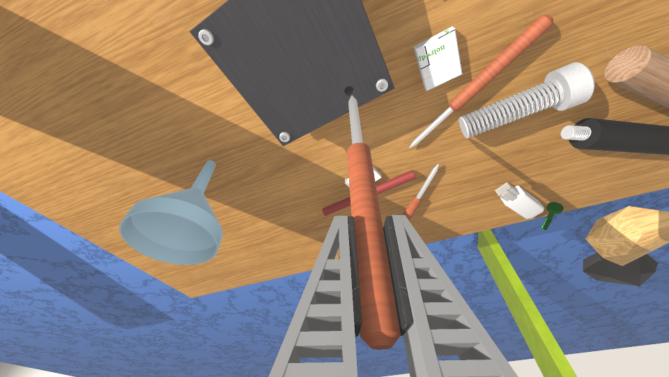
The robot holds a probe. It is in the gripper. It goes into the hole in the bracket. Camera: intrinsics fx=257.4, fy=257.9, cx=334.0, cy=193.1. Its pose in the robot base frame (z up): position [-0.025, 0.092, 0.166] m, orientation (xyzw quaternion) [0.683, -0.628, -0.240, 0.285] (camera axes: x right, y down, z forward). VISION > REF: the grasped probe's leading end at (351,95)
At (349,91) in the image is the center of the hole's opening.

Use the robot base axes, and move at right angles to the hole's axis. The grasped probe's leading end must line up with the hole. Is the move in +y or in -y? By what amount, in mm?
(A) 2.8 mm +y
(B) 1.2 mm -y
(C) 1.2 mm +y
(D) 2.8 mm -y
B

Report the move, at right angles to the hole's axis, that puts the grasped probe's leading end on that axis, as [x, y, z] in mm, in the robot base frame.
[-6.9, -1.2, 0.0]

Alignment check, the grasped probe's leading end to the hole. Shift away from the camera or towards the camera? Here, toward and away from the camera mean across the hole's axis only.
Away

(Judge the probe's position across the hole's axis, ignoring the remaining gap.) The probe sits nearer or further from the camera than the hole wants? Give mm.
Nearer, 6.9 mm.

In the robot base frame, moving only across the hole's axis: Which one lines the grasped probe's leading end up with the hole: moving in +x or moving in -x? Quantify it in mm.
-x, 6.9 mm

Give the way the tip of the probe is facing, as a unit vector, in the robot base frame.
[0.09, -0.01, -1.00]

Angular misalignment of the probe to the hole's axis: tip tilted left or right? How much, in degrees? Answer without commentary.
Right, 1.9°

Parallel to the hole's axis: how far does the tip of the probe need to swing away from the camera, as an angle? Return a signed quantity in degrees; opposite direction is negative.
4.7

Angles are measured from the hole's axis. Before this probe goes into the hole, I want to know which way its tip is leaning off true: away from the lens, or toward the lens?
Toward the lens

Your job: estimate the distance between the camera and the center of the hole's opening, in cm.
15.1 cm

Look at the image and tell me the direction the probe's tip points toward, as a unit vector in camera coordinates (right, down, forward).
[-0.01, -0.75, 0.66]

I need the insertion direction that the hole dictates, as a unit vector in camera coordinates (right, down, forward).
[-0.03, -0.69, 0.72]

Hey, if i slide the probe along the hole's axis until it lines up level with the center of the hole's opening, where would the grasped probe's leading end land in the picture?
(348,77)

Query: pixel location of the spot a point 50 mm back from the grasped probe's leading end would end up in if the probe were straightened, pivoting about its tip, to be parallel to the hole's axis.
(364,160)
